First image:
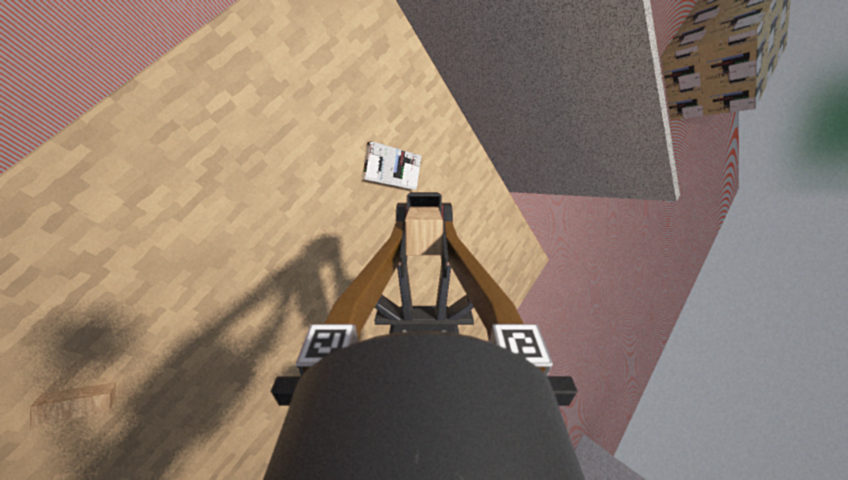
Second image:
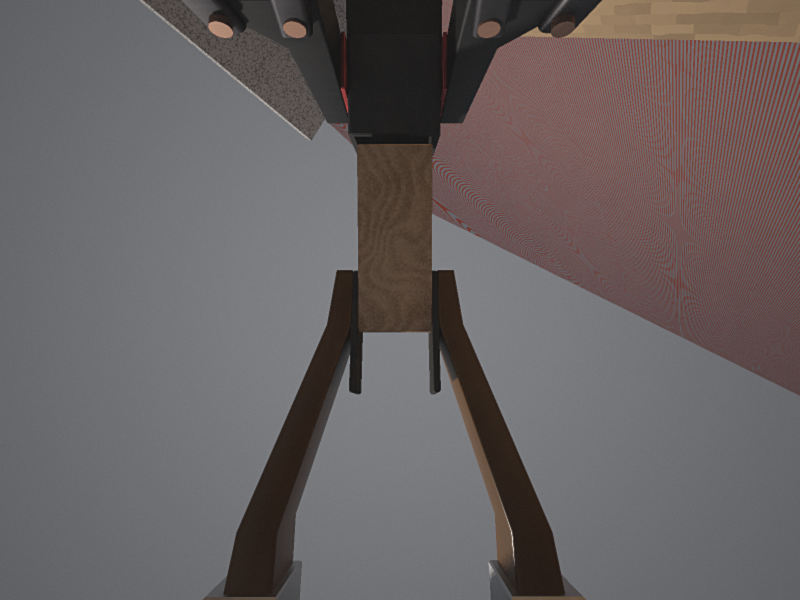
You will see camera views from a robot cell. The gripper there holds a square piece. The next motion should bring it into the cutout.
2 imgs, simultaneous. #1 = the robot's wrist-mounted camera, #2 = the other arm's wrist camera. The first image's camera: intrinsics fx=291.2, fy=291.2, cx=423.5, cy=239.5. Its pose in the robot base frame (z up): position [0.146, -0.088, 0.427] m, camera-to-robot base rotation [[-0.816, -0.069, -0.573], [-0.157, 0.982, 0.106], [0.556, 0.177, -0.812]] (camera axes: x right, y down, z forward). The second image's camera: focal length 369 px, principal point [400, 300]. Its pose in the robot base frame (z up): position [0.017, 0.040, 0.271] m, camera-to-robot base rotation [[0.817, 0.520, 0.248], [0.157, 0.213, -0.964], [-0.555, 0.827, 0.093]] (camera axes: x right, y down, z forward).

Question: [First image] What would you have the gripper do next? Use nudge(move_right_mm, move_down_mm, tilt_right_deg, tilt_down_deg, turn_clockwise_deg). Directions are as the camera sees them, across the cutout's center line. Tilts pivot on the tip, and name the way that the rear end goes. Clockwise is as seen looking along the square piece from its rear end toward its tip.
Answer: nudge(0.2, -7.1, 0, -3, 0)
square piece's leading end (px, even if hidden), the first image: [424, 221]
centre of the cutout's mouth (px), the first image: [424, 211]
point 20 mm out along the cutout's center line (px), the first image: [424, 214]
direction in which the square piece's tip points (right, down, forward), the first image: [0.00, -0.25, 0.97]
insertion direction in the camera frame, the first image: [0.00, -0.19, 0.98]
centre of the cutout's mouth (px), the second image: [394, 147]
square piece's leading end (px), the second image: [395, 155]
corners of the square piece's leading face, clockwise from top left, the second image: [358, 144], [431, 144], [425, 164], [365, 164]
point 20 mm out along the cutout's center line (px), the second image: [395, 210]
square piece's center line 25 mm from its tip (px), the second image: [395, 237]
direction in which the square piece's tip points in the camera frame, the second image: [0.00, -1.00, -0.08]
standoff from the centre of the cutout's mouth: 4.2 mm
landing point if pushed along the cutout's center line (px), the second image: [395, 141]
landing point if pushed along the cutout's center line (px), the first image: [423, 220]
